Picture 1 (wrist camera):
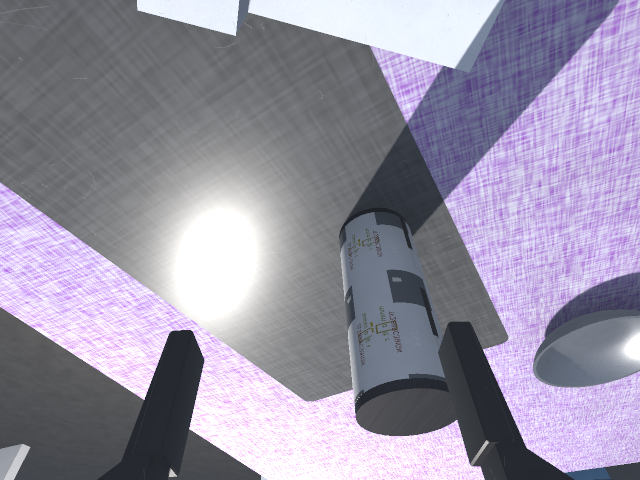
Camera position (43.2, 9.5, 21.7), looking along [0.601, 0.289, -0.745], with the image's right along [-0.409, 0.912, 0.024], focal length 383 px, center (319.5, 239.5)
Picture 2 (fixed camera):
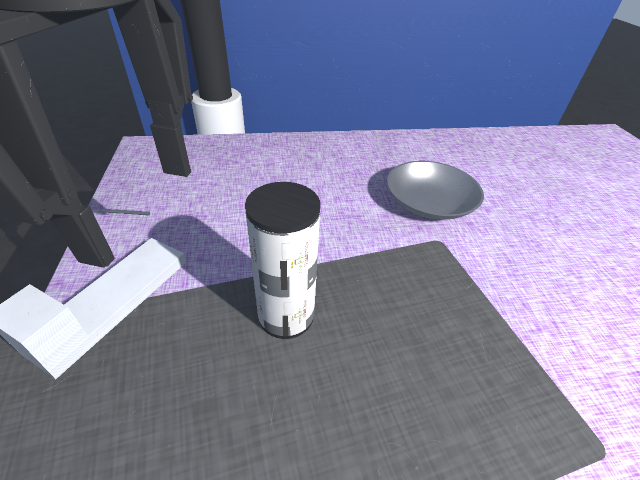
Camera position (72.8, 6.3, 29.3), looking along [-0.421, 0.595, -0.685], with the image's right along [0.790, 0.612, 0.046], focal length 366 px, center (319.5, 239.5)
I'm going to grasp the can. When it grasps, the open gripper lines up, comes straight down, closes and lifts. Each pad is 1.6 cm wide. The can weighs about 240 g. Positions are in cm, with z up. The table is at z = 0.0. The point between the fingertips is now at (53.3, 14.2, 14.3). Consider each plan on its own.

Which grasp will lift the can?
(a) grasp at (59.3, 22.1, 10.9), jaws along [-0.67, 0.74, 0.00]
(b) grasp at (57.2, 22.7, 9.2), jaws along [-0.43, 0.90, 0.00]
(a)

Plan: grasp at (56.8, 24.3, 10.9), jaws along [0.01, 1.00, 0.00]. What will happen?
A finger hits the can on the way in.

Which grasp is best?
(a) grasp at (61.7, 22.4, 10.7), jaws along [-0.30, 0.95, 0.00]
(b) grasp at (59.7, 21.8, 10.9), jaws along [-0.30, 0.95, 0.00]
(b)

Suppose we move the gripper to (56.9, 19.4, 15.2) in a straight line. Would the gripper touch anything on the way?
No

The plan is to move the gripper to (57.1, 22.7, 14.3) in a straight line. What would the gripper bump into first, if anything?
Nothing

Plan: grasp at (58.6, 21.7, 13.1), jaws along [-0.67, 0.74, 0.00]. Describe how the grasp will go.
It's held firmly, and lifts cleanly.

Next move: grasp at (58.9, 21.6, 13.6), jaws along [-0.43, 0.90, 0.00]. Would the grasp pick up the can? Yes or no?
No

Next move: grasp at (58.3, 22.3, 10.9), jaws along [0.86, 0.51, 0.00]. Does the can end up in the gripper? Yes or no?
Yes

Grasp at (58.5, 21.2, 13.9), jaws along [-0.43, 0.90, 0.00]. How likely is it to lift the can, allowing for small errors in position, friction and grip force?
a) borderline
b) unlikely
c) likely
b
